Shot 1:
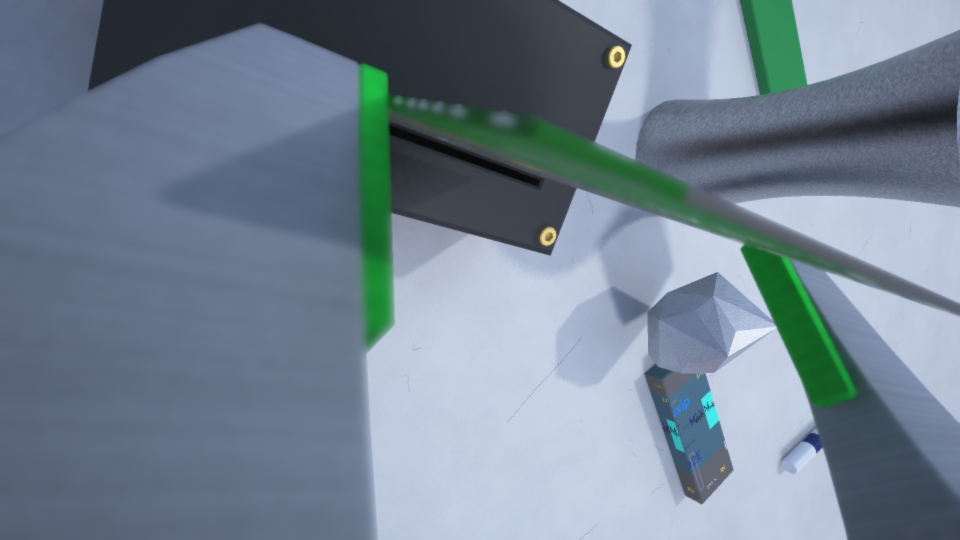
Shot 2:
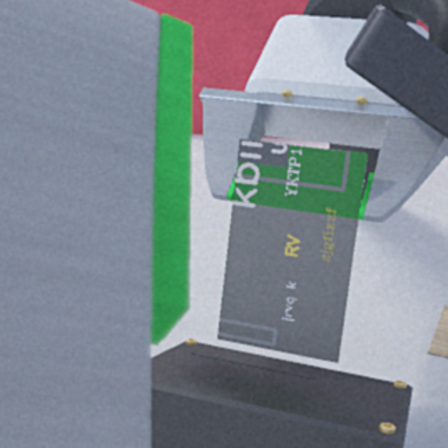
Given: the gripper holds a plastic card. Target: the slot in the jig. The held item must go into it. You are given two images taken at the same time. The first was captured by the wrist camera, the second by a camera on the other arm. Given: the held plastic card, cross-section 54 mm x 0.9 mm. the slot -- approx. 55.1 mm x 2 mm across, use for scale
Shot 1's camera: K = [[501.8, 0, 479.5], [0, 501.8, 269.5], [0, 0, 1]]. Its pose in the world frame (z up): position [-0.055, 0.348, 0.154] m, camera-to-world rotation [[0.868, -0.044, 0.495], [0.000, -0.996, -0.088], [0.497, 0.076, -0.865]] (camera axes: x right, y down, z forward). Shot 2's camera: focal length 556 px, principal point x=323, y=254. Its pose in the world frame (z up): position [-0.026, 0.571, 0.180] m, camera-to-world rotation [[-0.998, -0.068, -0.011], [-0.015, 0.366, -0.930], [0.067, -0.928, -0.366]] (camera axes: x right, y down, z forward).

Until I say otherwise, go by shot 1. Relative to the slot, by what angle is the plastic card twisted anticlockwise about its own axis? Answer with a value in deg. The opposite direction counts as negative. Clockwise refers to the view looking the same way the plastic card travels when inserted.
0.0
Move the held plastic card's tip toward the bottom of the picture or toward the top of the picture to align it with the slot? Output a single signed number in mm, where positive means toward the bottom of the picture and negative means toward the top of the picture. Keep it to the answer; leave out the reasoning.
2
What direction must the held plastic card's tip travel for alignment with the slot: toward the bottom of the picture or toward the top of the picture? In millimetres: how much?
2 mm down
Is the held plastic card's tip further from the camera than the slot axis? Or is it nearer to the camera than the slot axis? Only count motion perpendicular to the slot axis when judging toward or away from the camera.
nearer
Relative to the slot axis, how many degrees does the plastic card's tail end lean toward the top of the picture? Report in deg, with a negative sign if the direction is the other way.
0.0
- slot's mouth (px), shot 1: x=450, y=151
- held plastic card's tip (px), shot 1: x=425, y=131
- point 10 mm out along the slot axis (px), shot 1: x=467, y=157
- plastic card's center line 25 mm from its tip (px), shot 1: x=474, y=146
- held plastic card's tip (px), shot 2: x=276, y=351
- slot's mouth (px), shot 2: x=251, y=365
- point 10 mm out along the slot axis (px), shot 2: x=254, y=342
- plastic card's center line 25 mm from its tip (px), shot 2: x=283, y=293
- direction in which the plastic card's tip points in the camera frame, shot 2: [-0.13, 0.98, 0.11]
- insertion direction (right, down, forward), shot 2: [-0.13, 0.98, 0.11]
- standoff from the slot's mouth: 9 mm
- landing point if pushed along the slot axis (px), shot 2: x=273, y=371
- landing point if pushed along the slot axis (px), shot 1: x=411, y=127
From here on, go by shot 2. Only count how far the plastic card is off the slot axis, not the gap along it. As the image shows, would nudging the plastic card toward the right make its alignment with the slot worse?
Yes
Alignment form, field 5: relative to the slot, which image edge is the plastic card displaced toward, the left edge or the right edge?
Right edge
